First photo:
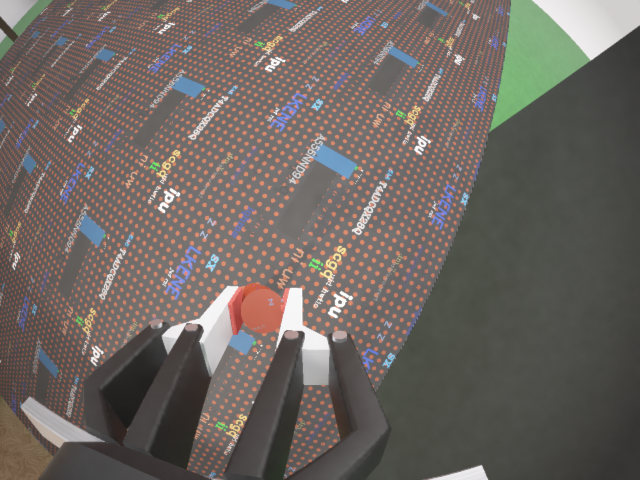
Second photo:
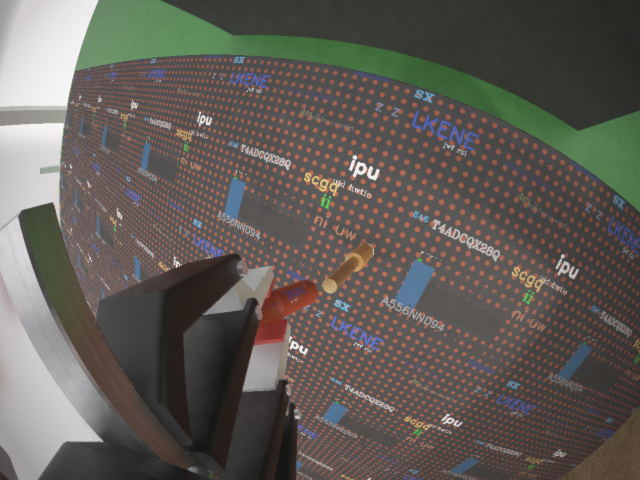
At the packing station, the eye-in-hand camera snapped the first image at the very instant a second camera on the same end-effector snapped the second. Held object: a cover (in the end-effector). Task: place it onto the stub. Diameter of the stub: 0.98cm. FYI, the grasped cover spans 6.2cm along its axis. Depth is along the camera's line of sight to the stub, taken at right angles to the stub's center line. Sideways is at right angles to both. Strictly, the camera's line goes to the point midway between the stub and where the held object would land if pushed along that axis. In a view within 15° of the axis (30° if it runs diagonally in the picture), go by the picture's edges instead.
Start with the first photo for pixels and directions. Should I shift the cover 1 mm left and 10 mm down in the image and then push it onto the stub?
No. Swing the cover's tail end 11° left, pivoting on its leading end. Then make that move, and slide it straight on.
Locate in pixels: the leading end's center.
(253, 295)
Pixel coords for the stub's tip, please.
(255, 308)
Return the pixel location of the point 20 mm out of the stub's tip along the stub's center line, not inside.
(251, 313)
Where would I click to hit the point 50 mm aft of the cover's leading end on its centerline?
(260, 307)
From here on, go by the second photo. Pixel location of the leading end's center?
(306, 292)
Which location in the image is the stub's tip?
(329, 286)
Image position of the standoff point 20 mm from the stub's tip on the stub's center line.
(316, 298)
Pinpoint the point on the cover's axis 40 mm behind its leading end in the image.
(268, 307)
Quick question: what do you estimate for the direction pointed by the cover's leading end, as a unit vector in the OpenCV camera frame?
[0.41, -0.02, 0.91]
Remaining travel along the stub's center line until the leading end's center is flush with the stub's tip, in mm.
11 mm
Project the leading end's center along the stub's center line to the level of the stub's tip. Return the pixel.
(314, 285)
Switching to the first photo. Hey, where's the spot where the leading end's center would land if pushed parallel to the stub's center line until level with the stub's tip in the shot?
(255, 293)
